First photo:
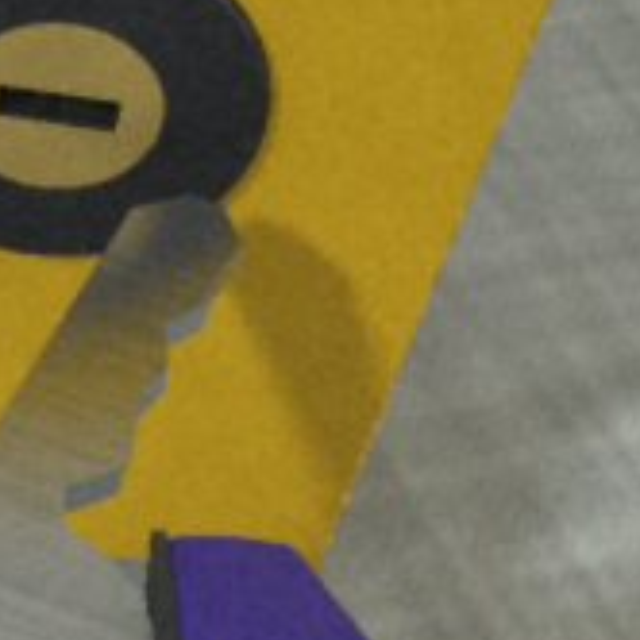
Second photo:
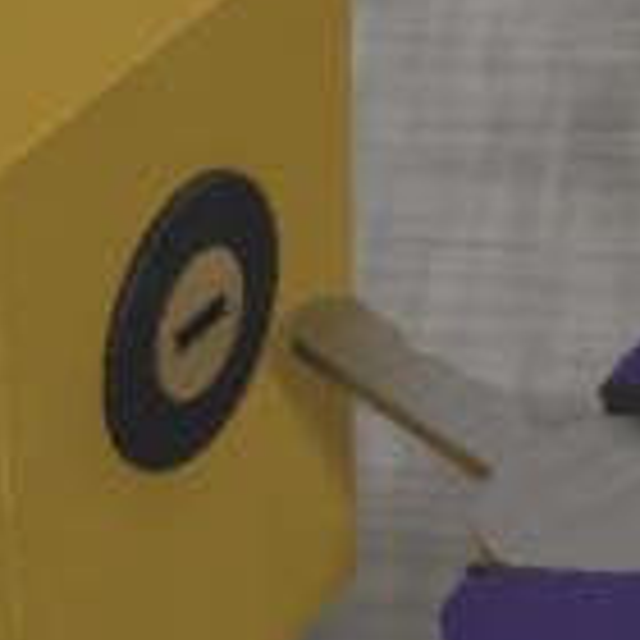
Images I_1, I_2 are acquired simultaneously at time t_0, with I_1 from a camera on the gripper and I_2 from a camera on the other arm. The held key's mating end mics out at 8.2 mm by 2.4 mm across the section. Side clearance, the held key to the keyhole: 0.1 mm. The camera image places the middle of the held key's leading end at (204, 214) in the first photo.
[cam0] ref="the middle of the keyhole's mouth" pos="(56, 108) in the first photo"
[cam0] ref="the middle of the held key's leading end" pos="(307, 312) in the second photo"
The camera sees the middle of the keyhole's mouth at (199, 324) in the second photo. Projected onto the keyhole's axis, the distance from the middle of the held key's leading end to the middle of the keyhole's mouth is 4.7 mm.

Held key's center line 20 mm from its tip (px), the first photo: (88, 407)
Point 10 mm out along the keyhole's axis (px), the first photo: (51, 211)
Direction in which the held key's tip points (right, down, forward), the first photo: [0.41, -0.64, 0.65]
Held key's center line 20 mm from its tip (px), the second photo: (450, 405)
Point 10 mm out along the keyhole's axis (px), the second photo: (296, 353)
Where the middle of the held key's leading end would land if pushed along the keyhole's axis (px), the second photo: (262, 299)
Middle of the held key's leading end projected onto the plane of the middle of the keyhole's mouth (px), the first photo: (204, 166)
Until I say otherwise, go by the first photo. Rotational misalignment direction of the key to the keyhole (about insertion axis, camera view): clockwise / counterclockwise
counterclockwise
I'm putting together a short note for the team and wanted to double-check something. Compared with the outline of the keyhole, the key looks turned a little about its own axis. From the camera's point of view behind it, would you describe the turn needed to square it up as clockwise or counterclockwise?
Clockwise
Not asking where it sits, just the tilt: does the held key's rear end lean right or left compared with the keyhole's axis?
Left
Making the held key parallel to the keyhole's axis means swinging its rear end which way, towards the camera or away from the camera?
Away
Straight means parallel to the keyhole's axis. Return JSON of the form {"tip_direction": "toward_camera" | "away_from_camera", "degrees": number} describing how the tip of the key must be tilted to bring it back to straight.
{"tip_direction": "toward_camera", "degrees": 4}
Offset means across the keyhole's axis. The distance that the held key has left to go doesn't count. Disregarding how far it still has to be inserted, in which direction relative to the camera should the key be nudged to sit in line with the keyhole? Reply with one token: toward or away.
toward
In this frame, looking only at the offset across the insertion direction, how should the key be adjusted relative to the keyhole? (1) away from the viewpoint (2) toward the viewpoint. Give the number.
2
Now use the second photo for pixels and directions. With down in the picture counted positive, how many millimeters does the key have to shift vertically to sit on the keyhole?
4 mm
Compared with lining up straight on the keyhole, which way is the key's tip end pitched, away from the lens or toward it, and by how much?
Away from the lens, 18°
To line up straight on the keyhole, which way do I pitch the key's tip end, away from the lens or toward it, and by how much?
Toward the lens, 18°
